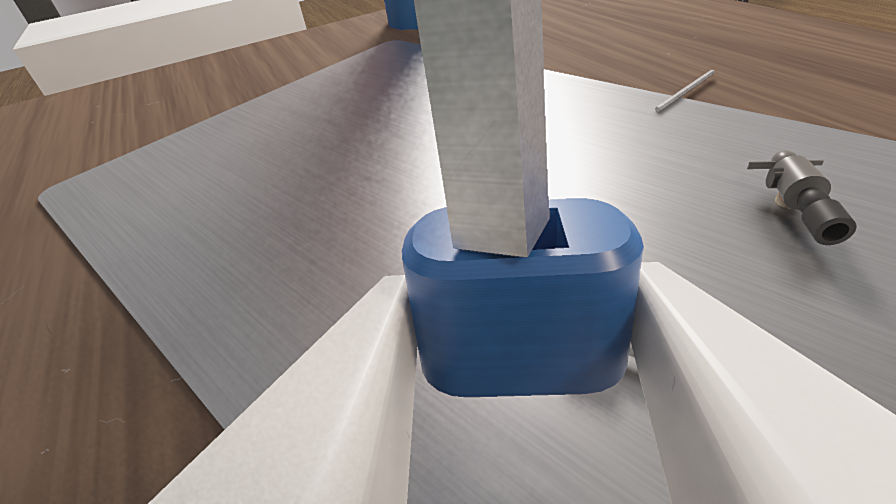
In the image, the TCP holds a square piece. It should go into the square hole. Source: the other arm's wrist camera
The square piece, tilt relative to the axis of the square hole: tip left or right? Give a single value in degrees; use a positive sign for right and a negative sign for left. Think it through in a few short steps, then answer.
Tip at (502, 234)
30 mm back along its center line: (481, 14)
If it were straight, that would be at (492, 13)
The difference has a component of 11.3 px left
At about 8.59 px/mm, that's 11.3 / 8.59 = 1.3 mm
Its back end leans asin(1.3 / 30) = 2° that way, so its tip points right
Final answer: 2
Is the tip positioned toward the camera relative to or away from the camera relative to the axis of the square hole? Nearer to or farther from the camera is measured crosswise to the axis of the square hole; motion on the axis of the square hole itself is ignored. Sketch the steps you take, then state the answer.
Tip at (502, 234), square hole at (522, 228)
Gap along the axis ≈ 0.7 mm
Pushed straight in, it lands at (502, 238)
Its miss has a component of 9.3 px toward the camera
Scale that way ≈ 3.39 px/mm
Offset = 9.3 / 3.39 = 2.7 mm
Final answer: toward
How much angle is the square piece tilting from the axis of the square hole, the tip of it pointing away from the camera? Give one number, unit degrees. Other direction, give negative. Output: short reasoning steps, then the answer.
Tip at (502, 234)
30 mm back along its center line: (481, 14)
If it were straight, that would be at (492, 13)
The difference has a component of 0.8 px away from the camera
At about 1.21 px/mm, that's 0.8 / 1.21 = 0.7 mm
Its back end leans asin(0.7 / 30) = 1° that way, so its tip points toward the camera
Final answer: -1
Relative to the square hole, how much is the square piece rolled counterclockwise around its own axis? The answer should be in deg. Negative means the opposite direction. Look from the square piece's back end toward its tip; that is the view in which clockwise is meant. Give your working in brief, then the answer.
Across its tip, its midline runs from (468, 231) to (539, 238)
Matched to the square hole, that would run from (465, 238) to (540, 231)
So it's rolled about 22° clockwise
Final answer: -22
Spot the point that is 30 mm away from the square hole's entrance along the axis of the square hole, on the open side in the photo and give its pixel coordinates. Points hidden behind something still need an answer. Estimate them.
(518, 14)
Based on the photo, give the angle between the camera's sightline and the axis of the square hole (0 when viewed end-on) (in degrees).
60 deg
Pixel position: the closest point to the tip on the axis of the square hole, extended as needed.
(522, 224)
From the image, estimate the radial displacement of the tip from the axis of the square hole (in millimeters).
4.1 mm
